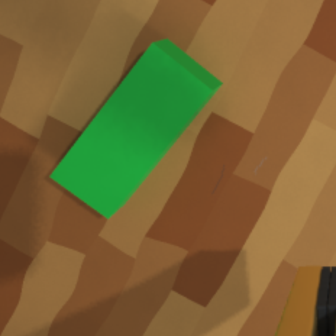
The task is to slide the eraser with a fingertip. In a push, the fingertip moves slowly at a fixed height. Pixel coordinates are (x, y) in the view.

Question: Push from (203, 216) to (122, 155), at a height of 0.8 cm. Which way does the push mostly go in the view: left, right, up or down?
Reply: left

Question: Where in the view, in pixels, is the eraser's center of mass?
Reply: (137, 129)

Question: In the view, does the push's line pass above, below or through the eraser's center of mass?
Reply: Below it

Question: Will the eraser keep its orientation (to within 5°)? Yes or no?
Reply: No
